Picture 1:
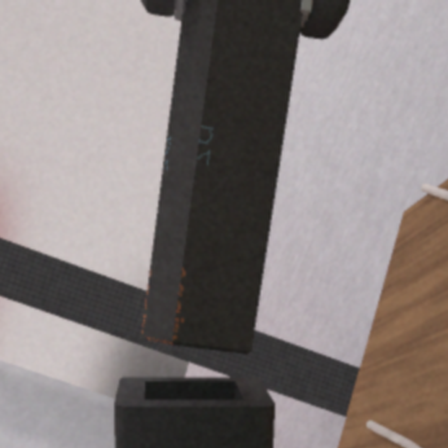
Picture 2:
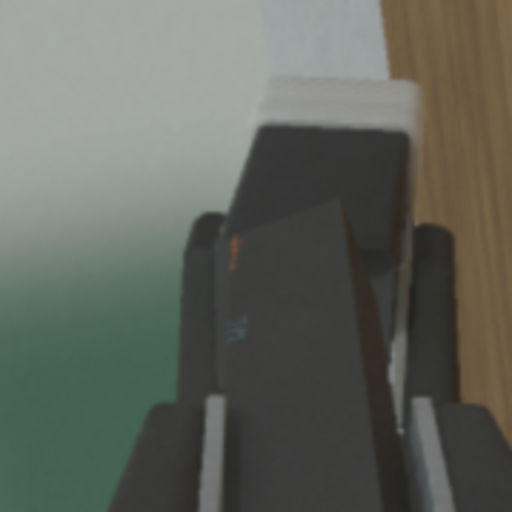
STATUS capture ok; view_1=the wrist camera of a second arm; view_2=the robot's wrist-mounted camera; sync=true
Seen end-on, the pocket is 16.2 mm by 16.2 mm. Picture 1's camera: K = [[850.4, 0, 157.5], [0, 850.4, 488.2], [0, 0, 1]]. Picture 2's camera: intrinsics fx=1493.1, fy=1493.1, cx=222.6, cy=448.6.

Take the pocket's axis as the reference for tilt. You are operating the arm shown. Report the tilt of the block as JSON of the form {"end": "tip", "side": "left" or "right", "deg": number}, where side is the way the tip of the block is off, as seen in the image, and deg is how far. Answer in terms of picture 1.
{"end": "tip", "side": "left", "deg": 7.3}
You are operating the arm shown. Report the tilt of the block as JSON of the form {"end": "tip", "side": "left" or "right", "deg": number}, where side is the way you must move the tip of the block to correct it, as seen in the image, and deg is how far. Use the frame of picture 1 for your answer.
{"end": "tip", "side": "right", "deg": 7.3}
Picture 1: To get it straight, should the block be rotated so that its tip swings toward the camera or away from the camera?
Away from the camera
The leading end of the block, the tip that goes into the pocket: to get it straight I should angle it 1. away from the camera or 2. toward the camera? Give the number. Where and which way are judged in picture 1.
1
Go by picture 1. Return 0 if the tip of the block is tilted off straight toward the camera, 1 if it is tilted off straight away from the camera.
0
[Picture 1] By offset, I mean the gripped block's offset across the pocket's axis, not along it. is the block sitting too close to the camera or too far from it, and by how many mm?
too far from the camera, 12.5 mm
